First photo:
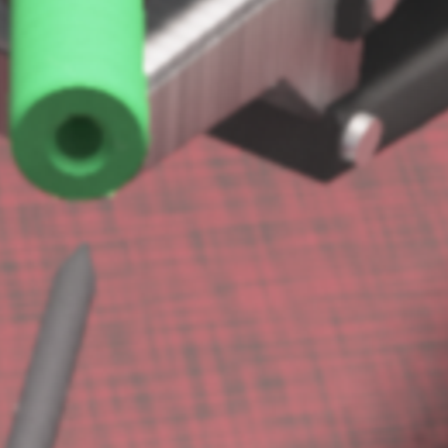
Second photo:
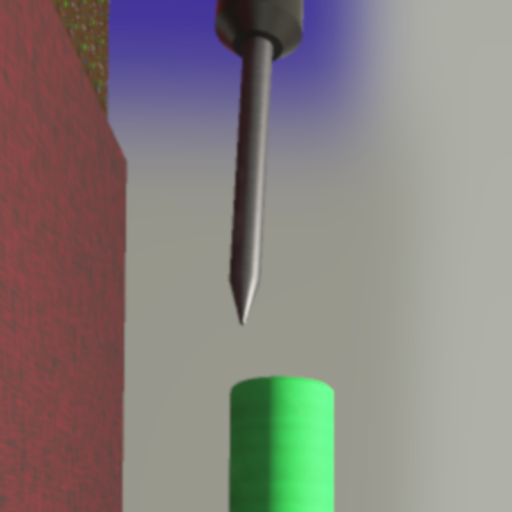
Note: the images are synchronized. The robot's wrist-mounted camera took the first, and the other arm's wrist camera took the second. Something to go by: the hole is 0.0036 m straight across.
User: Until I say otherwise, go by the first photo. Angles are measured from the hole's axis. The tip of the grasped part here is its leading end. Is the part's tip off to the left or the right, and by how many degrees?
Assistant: The right, 9.8°
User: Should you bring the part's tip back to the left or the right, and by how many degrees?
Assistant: The left, 9.8°
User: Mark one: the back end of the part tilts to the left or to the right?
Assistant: left
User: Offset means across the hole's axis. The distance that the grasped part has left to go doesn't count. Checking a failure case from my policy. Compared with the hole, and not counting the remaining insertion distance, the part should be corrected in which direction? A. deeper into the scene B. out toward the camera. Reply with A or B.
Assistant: B
